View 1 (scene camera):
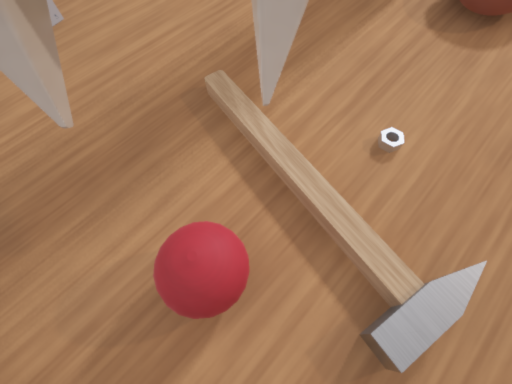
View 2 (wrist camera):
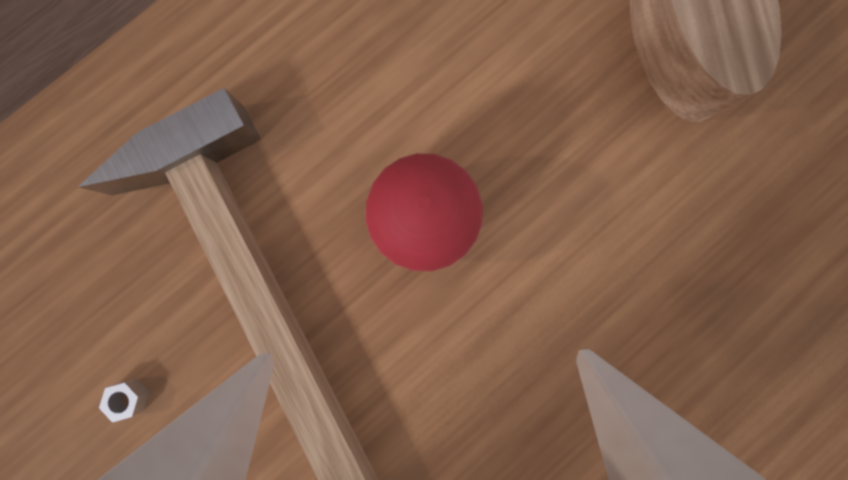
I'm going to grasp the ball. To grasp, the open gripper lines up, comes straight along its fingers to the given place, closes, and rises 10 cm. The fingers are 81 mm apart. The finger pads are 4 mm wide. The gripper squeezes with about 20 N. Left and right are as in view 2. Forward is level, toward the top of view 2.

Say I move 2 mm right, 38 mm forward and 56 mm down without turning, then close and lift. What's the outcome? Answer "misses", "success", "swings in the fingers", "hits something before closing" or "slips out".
slips out

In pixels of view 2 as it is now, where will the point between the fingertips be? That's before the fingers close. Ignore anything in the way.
[430, 234]
